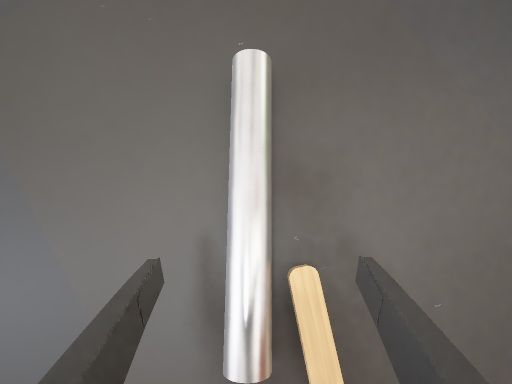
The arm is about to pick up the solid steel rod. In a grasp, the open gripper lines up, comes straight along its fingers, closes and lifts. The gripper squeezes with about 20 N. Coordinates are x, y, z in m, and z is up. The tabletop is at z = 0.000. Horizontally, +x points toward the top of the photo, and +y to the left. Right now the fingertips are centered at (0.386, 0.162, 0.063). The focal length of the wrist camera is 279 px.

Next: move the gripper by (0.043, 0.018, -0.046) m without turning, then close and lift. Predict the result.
It's held firmly, and lifts cleanly.

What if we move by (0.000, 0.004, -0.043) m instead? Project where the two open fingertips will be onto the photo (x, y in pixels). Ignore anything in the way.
(181, 263) and (325, 262)
